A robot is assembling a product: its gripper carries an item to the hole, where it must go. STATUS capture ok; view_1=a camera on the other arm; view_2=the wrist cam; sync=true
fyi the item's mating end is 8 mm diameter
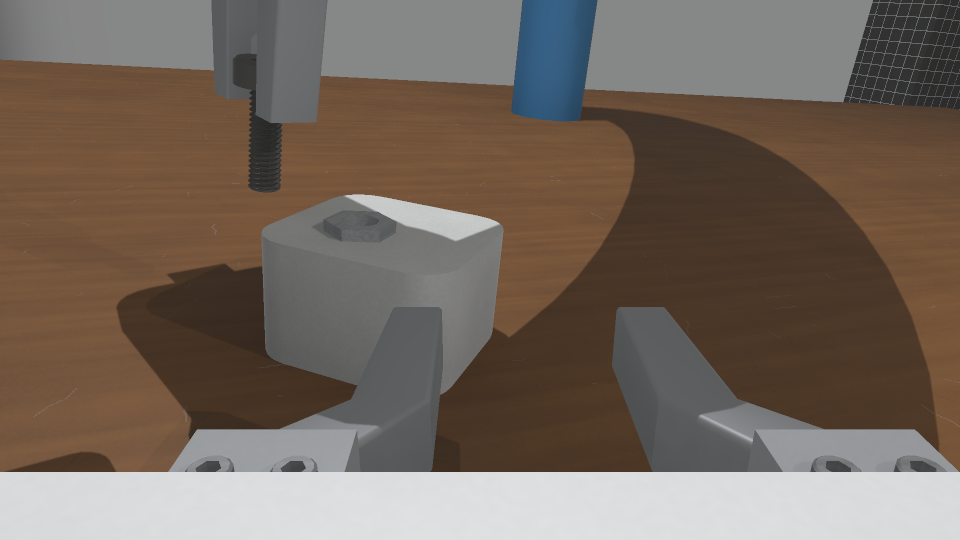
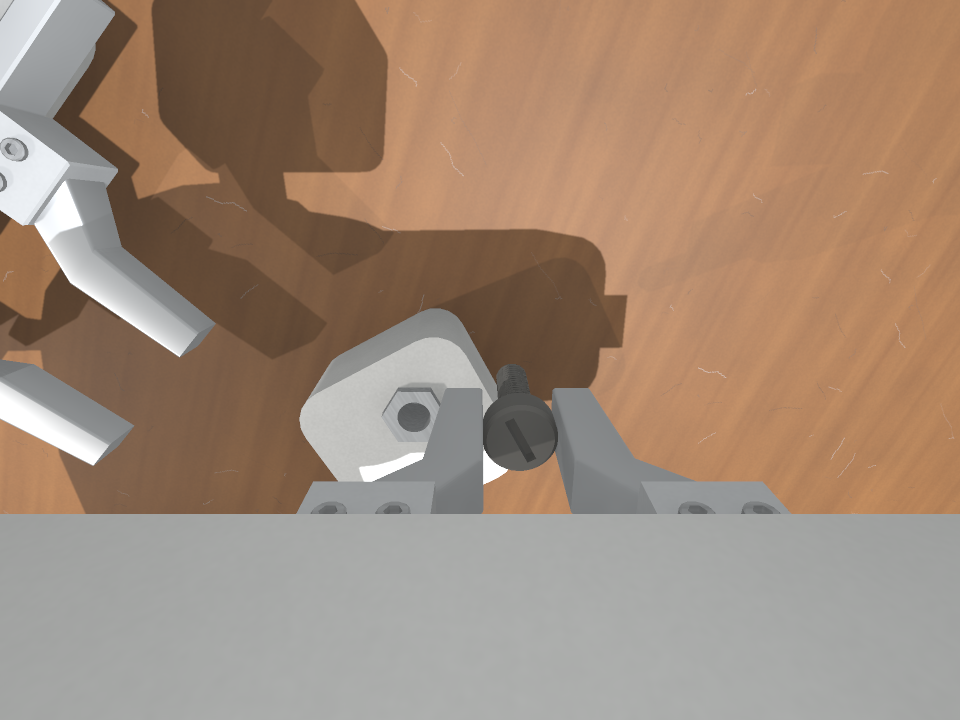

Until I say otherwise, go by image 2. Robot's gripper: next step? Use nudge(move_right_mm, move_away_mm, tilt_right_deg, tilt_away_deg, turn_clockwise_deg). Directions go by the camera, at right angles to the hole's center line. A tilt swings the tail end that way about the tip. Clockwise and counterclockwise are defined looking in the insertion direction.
nudge(-26.3, 10.7, 4, -1, 0)

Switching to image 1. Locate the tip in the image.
(264, 187)

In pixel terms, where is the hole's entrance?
(360, 220)

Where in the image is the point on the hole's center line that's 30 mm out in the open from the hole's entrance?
(363, 93)

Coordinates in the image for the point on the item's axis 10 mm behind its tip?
(265, 149)

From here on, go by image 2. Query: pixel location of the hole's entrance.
(414, 417)

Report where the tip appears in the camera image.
(511, 377)

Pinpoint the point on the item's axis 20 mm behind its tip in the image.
(516, 413)

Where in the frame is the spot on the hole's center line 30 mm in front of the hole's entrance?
(405, 481)

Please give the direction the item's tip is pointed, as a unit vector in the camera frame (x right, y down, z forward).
[0.00, -0.37, 0.93]

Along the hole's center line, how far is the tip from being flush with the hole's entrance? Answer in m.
0.0028 m

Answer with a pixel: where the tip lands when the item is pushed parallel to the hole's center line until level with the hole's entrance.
(509, 373)

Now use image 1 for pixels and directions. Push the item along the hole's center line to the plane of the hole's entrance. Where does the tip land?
(264, 198)
